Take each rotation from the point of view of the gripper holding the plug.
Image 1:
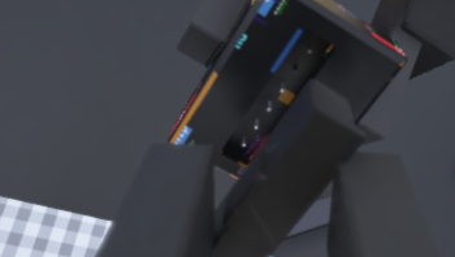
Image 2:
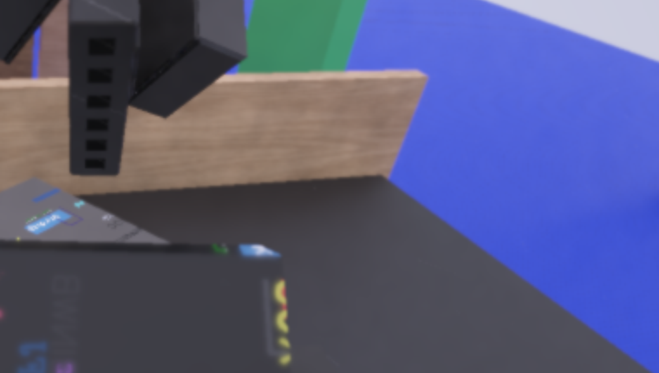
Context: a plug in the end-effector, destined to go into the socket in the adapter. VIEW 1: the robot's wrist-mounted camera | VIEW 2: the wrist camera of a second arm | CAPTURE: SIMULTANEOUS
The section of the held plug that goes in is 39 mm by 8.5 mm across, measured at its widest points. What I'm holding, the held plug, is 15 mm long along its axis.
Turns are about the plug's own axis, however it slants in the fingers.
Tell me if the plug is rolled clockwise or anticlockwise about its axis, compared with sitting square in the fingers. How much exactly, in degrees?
clockwise, 30°

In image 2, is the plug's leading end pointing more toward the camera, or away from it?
toward

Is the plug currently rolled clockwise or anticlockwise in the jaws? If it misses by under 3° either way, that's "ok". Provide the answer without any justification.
clockwise
